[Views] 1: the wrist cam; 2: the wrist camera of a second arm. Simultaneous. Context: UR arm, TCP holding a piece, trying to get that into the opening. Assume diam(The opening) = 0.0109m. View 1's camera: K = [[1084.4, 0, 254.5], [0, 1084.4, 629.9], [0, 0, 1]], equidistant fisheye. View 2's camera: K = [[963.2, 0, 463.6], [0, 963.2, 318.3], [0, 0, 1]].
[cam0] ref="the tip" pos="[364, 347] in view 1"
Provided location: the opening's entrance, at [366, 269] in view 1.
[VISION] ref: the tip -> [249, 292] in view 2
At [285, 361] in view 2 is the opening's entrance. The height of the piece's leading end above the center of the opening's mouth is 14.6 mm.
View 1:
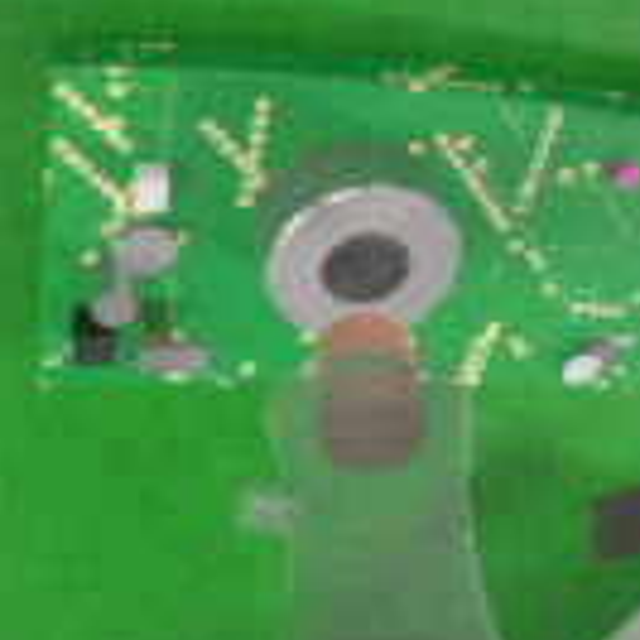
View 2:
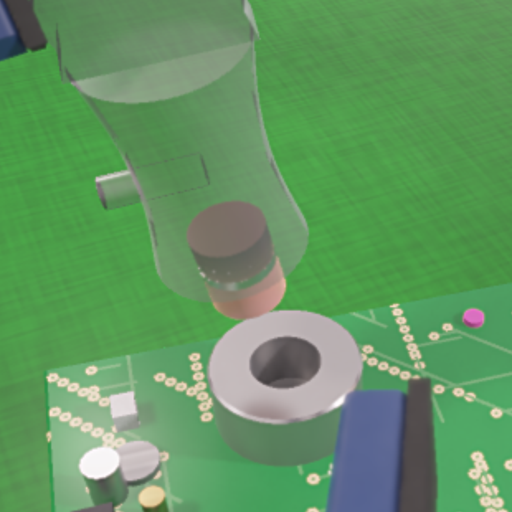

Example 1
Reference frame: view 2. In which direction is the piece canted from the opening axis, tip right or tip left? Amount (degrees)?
right, 9°

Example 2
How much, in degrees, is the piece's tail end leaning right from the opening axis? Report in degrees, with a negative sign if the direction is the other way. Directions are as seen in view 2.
-9

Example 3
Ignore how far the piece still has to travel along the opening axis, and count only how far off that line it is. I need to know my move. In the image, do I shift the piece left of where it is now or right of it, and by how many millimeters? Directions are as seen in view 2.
Right of it, 4 mm

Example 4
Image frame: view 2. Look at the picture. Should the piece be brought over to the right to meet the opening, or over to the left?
right

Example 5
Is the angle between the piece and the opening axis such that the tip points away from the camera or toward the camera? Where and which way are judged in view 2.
away
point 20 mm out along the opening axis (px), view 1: [410, 390]
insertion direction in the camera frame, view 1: [-0.16, -0.84, 0.52]
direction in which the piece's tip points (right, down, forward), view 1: [0.00, -0.86, 0.51]
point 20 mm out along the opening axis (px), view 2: [276, 263]
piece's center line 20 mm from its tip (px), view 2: [211, 186]
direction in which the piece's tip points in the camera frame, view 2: [0.07, 0.64, 0.76]
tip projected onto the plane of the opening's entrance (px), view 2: [258, 362]
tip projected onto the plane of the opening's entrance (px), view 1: [335, 262]

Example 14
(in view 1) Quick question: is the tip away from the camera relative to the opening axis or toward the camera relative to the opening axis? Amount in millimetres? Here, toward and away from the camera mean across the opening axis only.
toward, 3 mm
